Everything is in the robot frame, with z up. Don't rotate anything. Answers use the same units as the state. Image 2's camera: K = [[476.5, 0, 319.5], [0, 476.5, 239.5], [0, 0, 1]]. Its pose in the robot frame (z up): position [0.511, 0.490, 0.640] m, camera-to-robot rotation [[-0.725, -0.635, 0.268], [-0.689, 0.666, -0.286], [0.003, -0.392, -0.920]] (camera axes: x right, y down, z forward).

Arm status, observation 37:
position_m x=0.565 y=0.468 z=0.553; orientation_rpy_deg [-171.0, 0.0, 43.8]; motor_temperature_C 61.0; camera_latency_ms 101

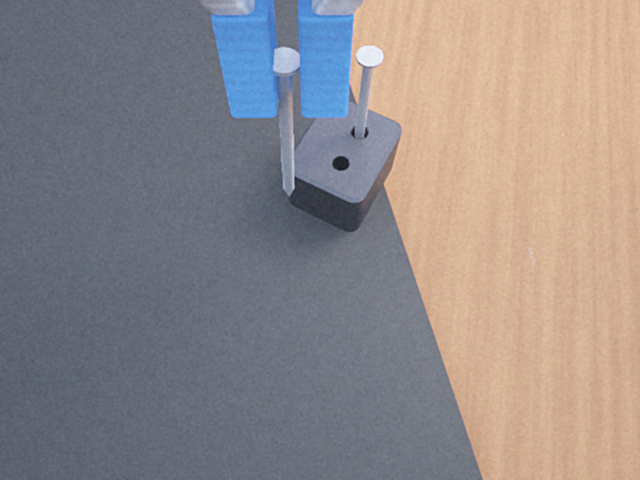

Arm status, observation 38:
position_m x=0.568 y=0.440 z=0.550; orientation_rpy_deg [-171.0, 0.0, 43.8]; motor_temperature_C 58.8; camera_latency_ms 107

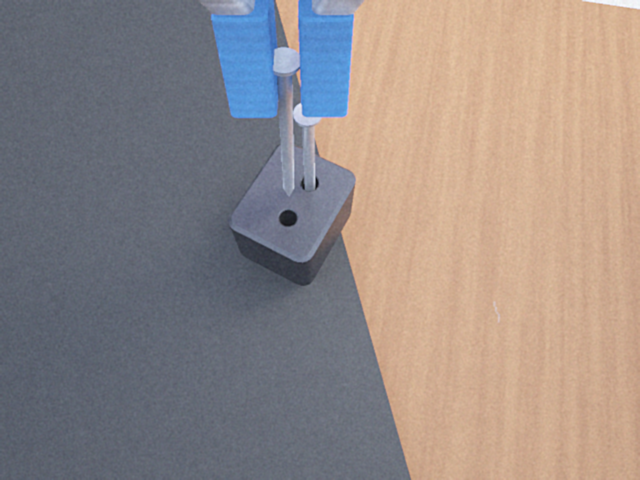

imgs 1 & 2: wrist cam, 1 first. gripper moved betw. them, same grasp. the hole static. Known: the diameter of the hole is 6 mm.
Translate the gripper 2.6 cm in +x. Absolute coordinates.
x=0.594 y=0.440 z=0.550
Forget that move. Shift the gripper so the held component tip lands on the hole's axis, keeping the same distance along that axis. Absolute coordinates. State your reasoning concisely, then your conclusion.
Now at x=0.568 y=0.440 z=0.550
Move by x=-0.004 y=0.004 z=0.000
x: 0.568 - 0.004 = 0.564
y: 0.440 + 0.004 = 0.444
z: 0.550 + 0.000 = 0.550
Answer: x=0.564 y=0.444 z=0.550
